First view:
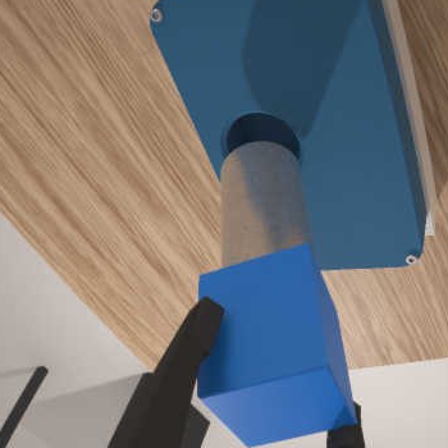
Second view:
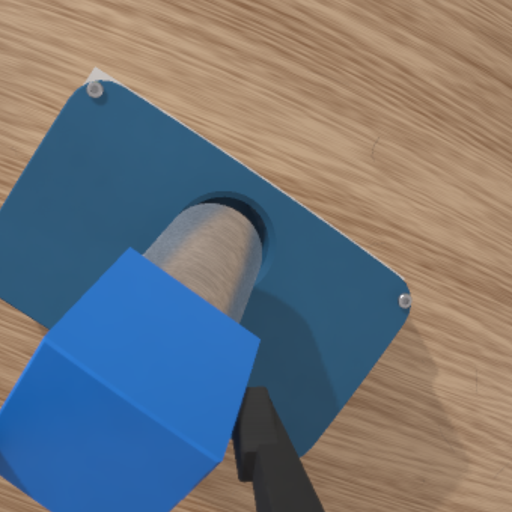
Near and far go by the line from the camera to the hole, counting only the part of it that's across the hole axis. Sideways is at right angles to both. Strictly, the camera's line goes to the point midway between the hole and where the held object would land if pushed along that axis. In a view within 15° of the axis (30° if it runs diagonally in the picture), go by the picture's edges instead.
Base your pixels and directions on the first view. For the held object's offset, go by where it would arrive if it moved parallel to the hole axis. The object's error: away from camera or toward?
Away from the camera.
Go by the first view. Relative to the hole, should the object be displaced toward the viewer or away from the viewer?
Toward the viewer
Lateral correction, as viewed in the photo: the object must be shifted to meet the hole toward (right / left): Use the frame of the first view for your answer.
Left
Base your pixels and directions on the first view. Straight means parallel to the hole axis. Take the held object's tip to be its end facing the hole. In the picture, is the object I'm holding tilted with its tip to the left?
Yes
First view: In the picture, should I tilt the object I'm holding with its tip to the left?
No
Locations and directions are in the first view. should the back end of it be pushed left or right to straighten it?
left
